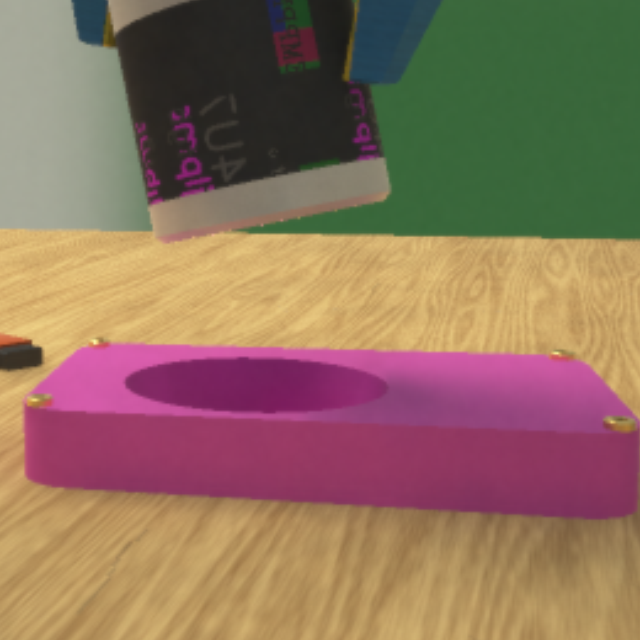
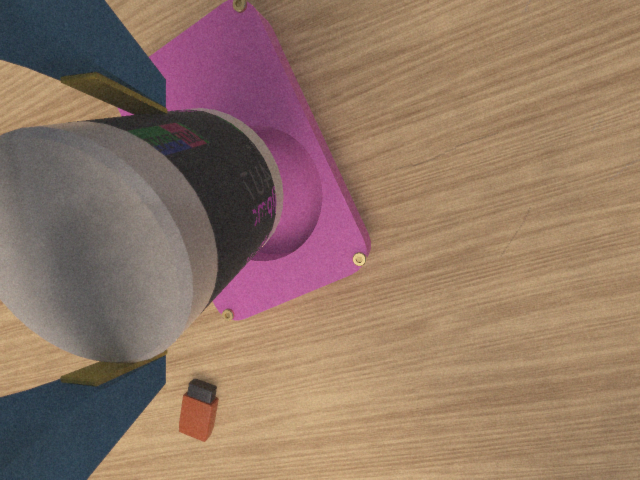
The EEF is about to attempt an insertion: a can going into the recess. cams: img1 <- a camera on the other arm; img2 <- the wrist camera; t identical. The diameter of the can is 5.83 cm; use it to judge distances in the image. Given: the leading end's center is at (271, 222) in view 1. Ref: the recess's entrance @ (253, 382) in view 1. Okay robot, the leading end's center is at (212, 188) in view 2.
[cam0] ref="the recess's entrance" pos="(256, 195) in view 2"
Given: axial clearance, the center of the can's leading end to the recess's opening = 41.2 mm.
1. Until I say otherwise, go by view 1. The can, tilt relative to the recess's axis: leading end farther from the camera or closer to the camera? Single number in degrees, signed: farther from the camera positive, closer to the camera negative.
-5

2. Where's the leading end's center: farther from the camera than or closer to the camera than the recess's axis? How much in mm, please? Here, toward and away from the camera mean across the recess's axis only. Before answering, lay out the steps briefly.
View 1: leading end at (271, 222), recess at (253, 382)
View 2: leading end at (212, 188), recess at (256, 195)
Let g be the gap along the axis, d the offset away from view 1's camera, and s the offset to the right in view 1
s ≈ 4.3 mm
In view 1 it looks 39.8 mm out along the axis: 0.98 g + 0.21 d = 39.8
In view 2 it looks 16.3 mm out along the axis: 0.4 g + 0.85 d + 0.35 s = 16.3
Solving: g = 41.0 mm, d = -1.9 mm
Answer: closer, 1.9 mm
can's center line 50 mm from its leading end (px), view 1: (233, 26)
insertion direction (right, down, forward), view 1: [0.02, 0.99, 0.13]
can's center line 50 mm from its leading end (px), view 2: (121, 235)
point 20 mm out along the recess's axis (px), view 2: (238, 197)
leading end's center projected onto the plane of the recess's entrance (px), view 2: (255, 185)
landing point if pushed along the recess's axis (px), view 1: (271, 384)

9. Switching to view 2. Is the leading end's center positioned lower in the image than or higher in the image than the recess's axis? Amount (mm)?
higher, 4.8 mm

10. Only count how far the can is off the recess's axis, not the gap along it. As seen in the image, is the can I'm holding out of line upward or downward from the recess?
upward
